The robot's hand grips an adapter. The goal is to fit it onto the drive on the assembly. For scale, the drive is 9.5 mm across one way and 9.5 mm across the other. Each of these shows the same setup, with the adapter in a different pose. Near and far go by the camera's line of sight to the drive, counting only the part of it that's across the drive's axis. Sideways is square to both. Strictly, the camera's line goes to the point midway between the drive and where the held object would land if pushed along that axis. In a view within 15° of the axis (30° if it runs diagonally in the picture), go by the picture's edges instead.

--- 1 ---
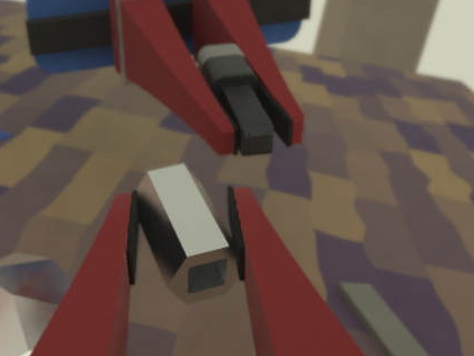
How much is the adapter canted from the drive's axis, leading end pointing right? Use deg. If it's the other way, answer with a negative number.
-8
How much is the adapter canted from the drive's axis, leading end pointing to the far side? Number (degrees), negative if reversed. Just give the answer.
-12
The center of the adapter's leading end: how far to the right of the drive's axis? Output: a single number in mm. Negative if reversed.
-29.1

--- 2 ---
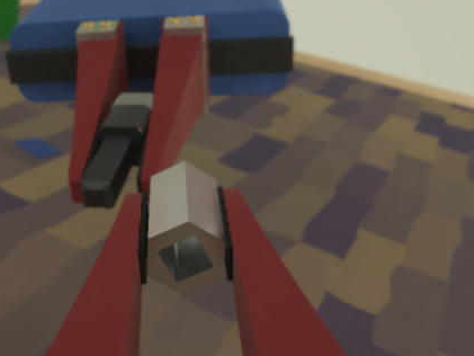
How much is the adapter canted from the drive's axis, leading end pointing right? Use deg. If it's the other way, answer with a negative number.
-8
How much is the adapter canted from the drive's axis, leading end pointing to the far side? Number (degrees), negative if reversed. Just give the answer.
6
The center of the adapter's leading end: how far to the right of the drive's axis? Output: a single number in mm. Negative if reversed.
22.6

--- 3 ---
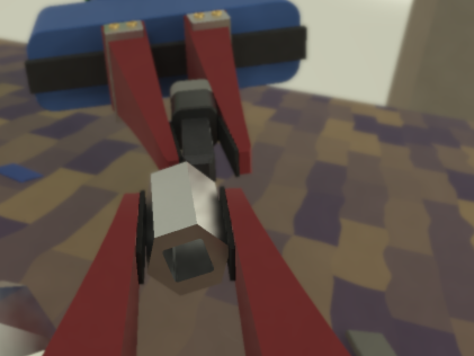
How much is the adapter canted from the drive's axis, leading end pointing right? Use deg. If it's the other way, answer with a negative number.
-3
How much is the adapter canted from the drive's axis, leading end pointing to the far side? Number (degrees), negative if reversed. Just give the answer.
-1
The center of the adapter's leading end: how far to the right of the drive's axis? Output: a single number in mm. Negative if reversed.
-6.4

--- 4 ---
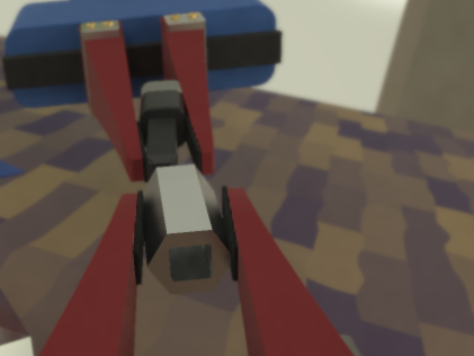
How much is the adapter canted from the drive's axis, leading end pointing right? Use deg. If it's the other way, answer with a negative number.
-5
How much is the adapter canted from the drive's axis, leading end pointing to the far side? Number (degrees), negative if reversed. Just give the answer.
-3
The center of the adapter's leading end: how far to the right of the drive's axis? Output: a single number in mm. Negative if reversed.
4.1

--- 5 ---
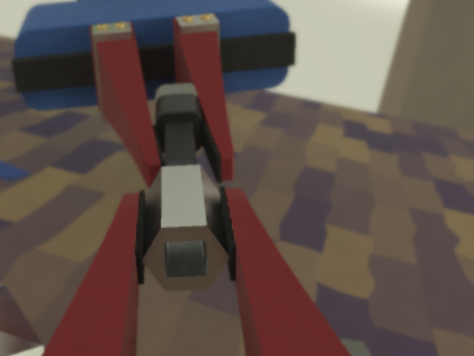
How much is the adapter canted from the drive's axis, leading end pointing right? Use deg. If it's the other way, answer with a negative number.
0
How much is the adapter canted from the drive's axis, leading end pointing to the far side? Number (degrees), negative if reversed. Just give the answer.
0
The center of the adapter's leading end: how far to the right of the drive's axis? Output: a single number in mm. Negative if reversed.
0.0

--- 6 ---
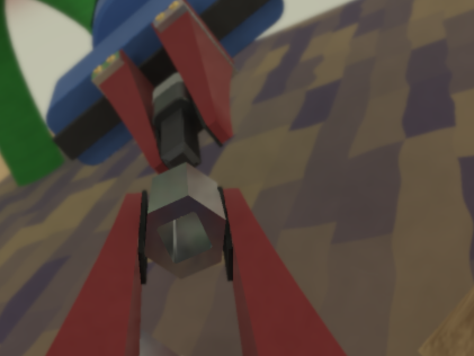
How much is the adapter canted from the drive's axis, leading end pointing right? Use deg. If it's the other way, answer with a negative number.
0
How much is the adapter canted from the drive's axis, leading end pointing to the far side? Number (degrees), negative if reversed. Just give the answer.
12
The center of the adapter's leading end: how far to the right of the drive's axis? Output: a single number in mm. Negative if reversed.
0.0

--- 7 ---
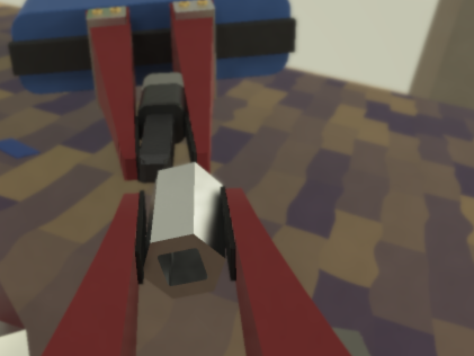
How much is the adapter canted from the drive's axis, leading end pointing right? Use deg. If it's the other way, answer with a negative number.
0
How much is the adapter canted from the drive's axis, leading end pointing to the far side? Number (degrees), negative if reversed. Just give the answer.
-3
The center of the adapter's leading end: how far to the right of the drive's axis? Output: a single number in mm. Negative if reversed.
9.2

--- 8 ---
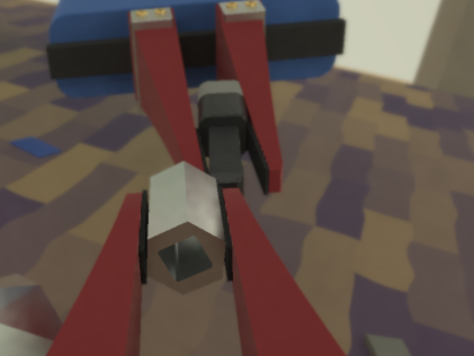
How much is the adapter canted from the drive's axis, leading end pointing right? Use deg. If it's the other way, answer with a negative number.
-3
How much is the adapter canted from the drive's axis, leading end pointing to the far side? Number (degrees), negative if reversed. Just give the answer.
3
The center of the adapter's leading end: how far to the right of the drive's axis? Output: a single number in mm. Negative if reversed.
-12.3
